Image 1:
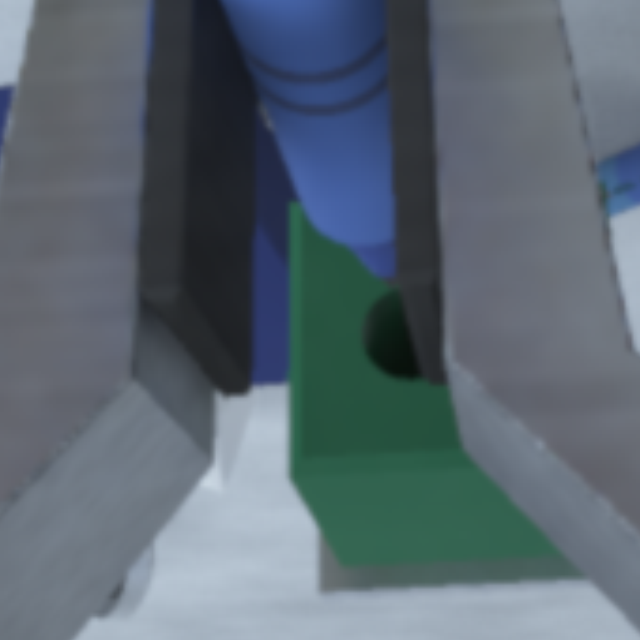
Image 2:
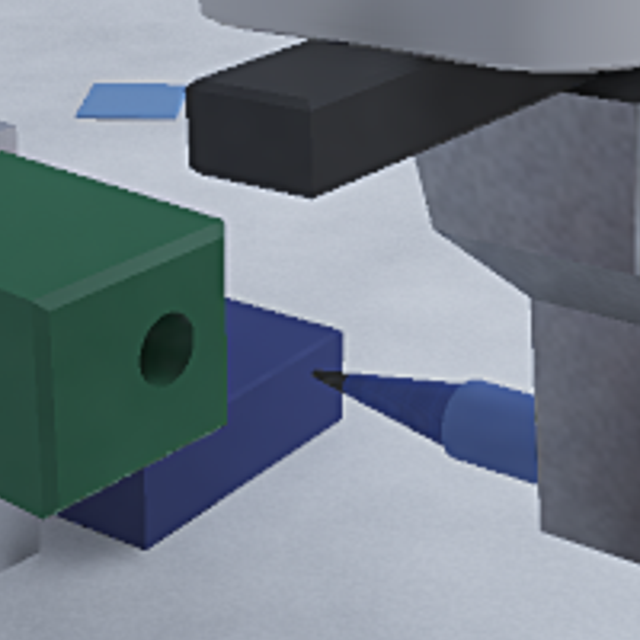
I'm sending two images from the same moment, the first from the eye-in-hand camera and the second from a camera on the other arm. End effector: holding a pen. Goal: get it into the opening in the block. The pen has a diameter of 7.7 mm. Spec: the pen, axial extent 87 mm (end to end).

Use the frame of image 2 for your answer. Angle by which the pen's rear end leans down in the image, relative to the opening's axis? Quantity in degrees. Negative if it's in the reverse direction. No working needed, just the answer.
-2.8
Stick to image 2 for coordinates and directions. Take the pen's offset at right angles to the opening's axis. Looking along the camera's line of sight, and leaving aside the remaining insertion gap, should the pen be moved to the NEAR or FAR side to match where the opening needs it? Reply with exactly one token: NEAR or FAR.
FAR
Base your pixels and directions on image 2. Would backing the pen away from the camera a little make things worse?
No
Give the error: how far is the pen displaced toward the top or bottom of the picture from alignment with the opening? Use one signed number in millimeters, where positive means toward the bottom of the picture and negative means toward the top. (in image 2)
-3.0 mm
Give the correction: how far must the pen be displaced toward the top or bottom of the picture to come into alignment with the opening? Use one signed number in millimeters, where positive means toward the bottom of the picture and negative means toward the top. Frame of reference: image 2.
+3.0 mm
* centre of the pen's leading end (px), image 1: [392, 282]
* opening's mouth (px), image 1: [410, 332]
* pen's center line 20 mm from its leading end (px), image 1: [360, 170]
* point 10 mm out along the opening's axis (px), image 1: [400, 287]
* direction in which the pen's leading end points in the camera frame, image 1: [0.08, 0.47, 0.88]
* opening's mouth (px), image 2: [167, 350]
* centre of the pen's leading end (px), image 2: [314, 373]
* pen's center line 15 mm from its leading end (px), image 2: [440, 411]
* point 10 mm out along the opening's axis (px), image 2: [238, 377]
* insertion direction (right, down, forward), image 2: [-0.70, -0.29, 0.66]
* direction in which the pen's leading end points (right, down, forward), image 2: [-0.69, -0.24, 0.68]
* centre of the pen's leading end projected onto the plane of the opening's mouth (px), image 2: [165, 318]
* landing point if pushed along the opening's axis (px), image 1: [414, 374]
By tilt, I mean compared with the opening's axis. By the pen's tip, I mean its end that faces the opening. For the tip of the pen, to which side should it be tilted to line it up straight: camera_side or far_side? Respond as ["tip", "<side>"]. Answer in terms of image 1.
["tip", "camera_side"]
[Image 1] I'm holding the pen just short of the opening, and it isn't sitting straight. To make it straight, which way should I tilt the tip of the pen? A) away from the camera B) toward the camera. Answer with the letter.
B
